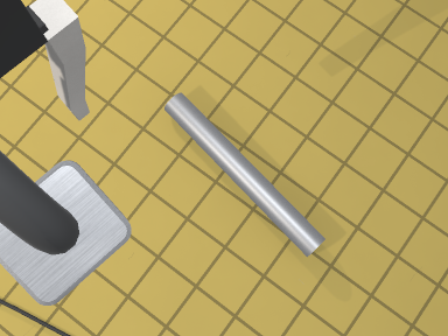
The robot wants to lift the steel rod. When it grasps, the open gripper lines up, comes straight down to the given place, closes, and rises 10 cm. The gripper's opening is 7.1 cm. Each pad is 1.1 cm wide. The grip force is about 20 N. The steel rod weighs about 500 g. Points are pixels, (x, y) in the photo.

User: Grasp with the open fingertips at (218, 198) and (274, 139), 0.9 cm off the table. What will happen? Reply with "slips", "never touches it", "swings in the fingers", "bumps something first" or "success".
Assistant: success
